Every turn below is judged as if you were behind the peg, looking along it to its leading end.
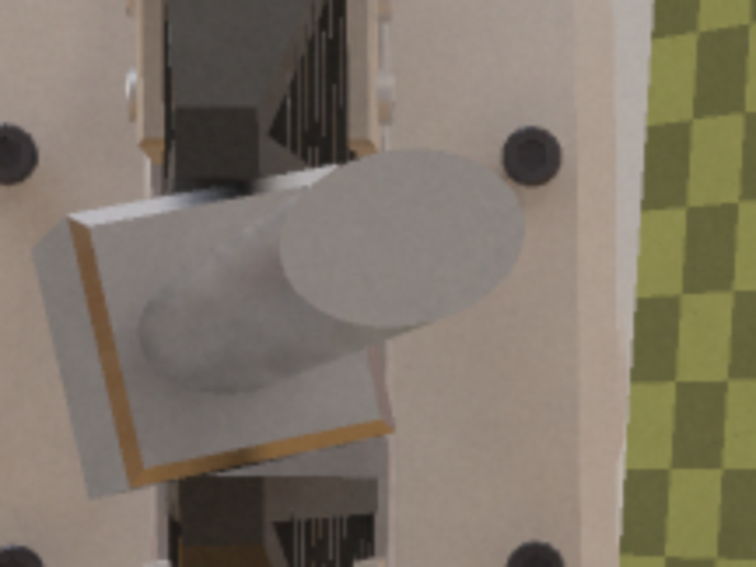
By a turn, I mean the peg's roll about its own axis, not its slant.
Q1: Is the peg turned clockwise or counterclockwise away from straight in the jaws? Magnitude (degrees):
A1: clockwise, 12°
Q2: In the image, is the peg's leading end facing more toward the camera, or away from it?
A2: toward
